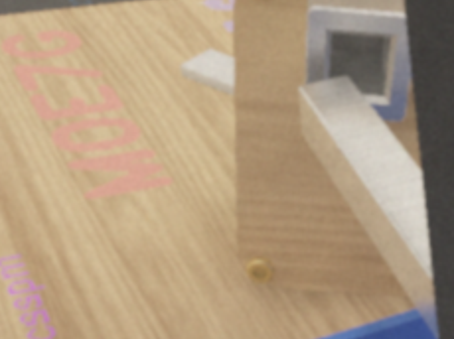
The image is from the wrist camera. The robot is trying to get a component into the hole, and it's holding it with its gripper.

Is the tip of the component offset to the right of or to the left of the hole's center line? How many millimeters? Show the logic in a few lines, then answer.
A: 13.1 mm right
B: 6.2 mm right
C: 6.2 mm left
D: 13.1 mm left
Tip at [325, 106], hole at [358, 67]
Gap along the axis ≈ 6.0 mm
Pushed straight in, it lands at [326, 91]
Its miss has a component of 32.3 px to the left
Scale that way ≈ 5.21 px/mm
Offset = 32.3 / 5.21 = 6.2 mm
Answer: C
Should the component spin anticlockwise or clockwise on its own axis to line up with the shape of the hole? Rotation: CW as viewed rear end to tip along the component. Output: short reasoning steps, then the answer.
Across its tip, its midline runs from [300, 112] to [349, 100]
Matched to the hole, that would run from [300, 109] to [349, 103]
So it's rolled about 7° anticlockwise
Answer: Clockwise
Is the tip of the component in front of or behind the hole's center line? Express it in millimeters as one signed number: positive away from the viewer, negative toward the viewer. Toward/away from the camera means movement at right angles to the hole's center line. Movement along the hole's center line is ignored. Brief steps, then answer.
Tip at [325, 106], hole at [358, 67]
Gap along the axis ≈ 6.0 mm
Pushed straight in, it lands at [326, 91]
Its miss has a component of 24.6 px away from the viewer
Scale that way ≈ 5.24 px/mm
Offset = 24.6 / 5.24 = 4.7 mm
Answer: 4.7
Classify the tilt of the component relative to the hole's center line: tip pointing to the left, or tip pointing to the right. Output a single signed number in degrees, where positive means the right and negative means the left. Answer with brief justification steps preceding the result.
Tip at [325, 106]
30 mm back along its center line: [385, 190]
If it were straight, that would be at [321, 192]
The difference has a component of 63.6 px to the right
At about 5.89 px/mm, that's 63.6 / 5.89 = 10.8 mm
Its rear end leans asin(10.8 / 30) = 21° that way, so its tip points to the left
Answer: -21
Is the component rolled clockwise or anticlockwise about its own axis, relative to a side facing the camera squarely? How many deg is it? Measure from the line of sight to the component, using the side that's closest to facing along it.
30° clockwise
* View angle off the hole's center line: 24°
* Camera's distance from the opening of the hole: 19.2 cm
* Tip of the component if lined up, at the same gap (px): [358, 82]
